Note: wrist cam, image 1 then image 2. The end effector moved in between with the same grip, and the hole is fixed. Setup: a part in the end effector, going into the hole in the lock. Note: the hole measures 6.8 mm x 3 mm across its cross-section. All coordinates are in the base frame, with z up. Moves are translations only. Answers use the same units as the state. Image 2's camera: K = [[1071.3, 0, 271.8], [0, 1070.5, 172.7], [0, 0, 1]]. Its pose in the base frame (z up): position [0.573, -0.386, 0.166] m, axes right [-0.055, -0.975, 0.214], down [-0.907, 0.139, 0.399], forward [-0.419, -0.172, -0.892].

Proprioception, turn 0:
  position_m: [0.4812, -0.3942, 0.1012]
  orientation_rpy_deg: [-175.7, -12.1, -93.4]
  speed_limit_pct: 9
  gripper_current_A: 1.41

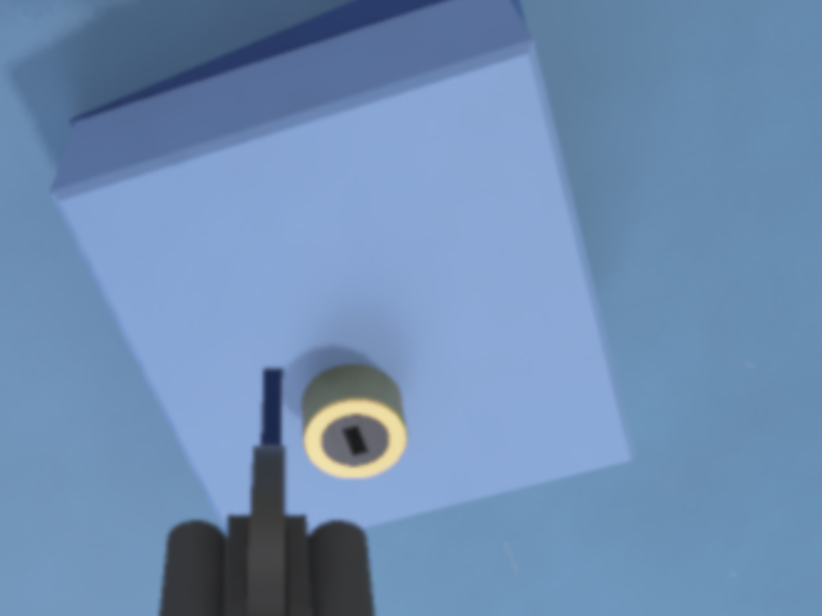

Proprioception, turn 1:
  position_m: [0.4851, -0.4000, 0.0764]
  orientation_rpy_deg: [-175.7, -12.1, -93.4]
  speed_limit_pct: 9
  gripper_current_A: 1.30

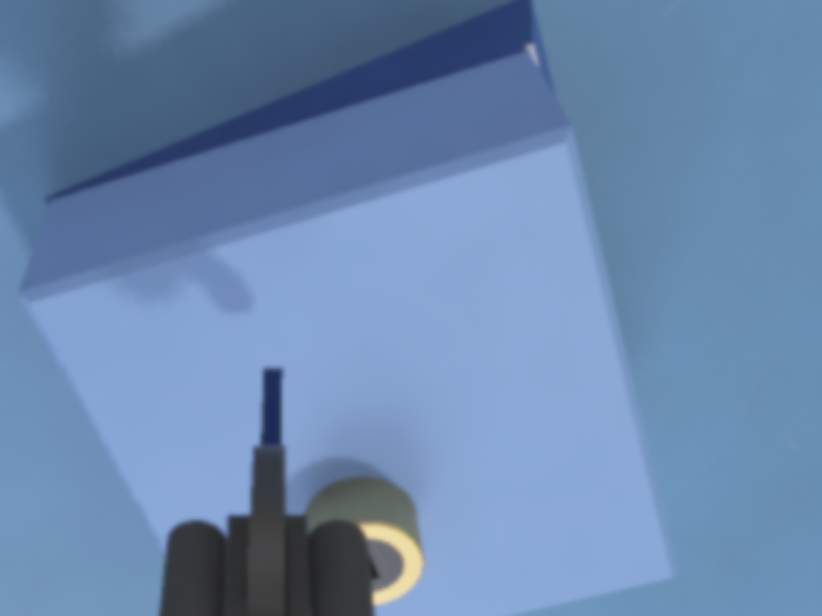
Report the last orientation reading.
[-175.7, -12.1, -93.4]
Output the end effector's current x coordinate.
0.4851 m
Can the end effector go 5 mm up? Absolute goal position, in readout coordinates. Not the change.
[0.4851, -0.4000, 0.0814]
